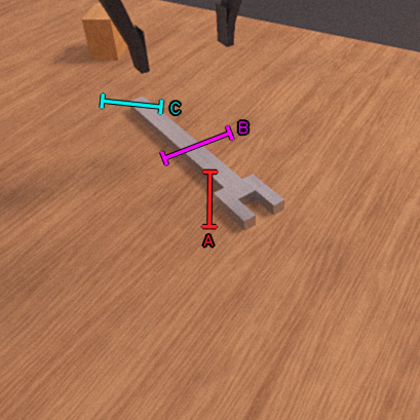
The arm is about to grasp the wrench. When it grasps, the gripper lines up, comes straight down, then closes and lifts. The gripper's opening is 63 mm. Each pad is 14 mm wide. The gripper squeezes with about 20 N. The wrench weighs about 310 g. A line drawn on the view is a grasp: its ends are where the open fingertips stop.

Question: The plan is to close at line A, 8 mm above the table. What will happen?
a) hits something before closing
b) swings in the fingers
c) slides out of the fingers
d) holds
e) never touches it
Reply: a
